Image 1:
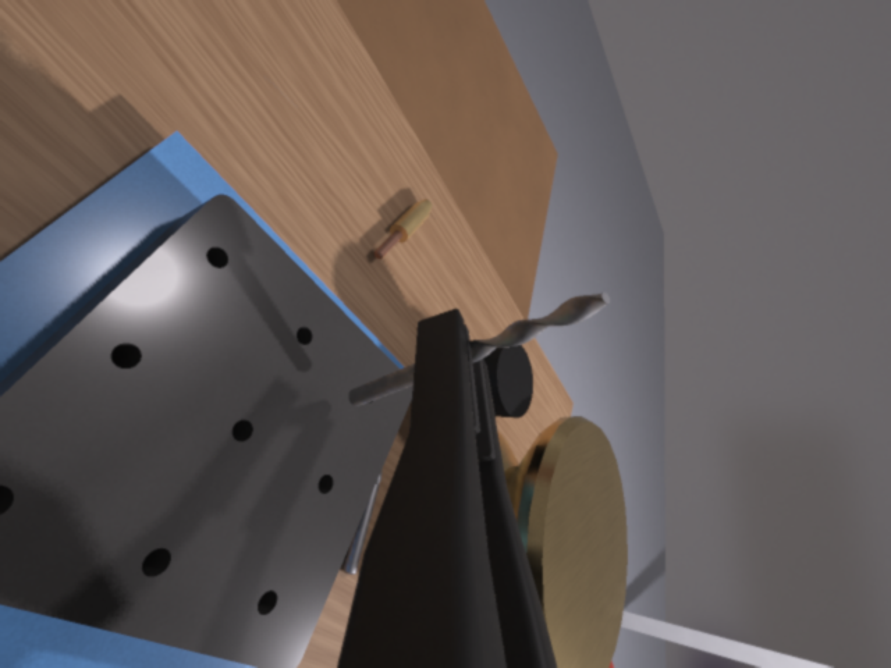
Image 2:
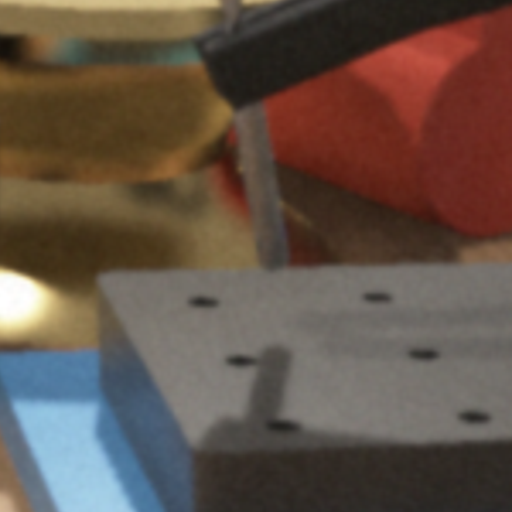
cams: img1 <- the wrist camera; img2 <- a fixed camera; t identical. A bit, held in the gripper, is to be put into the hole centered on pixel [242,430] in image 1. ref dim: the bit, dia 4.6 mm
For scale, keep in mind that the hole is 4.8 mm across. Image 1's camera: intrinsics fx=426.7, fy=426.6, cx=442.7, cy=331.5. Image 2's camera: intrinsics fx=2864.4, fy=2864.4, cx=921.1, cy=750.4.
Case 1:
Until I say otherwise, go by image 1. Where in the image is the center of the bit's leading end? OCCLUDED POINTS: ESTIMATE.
(354,398)
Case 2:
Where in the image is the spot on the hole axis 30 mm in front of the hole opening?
(328,435)
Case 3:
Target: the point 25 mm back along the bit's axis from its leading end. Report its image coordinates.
(426,369)
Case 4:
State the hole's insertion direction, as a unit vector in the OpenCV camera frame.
[-0.80, 0.11, 0.60]
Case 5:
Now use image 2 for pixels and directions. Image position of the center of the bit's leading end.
(274,265)
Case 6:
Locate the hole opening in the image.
(423,354)
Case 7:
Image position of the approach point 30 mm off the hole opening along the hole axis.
(430,158)
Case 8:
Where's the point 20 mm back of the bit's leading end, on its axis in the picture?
(254,143)
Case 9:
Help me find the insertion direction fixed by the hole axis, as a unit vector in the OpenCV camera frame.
[-0.11, 0.89, 0.44]
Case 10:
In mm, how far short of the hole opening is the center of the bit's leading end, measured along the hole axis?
9.2 mm
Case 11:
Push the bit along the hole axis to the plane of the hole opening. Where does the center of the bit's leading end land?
(274,323)
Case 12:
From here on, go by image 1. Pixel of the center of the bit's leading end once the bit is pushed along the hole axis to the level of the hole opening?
(331,398)
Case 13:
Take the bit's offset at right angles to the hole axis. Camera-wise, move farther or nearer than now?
Nearer
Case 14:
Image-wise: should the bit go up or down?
Down
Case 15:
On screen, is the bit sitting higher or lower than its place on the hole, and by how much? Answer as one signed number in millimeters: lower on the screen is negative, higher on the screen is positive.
+7.8 mm
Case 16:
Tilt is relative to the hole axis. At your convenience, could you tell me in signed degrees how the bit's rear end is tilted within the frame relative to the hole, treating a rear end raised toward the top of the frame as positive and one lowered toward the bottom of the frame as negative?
+14°
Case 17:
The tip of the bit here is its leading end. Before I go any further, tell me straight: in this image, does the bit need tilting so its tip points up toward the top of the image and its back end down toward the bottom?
Yes
